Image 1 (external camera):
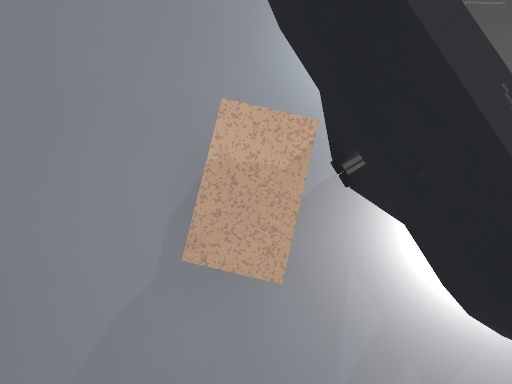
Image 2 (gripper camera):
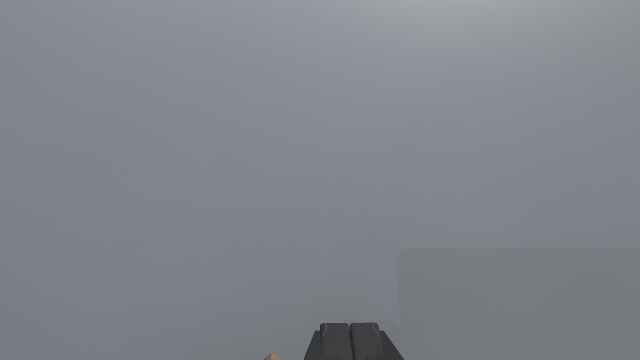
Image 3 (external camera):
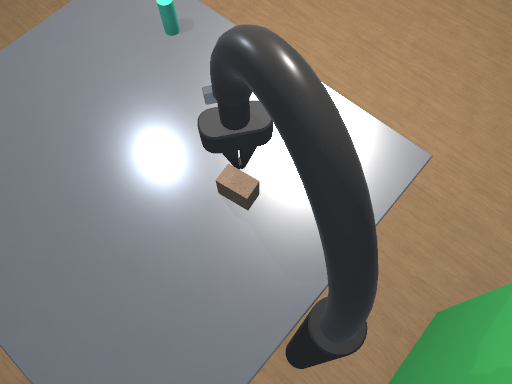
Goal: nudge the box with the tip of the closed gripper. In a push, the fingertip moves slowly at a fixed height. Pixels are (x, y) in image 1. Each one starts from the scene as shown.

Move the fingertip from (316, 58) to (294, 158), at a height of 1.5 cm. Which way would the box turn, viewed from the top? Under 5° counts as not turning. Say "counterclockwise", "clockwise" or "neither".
clockwise

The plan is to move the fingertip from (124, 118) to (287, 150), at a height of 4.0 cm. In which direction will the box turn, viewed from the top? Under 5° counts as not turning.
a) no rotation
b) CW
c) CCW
b

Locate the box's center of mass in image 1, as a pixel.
(252, 195)

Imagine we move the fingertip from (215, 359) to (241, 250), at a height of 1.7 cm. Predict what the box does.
It slides along with almost no turn.

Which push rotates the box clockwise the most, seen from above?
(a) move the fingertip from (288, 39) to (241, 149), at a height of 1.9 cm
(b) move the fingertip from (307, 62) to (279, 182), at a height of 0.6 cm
(b)
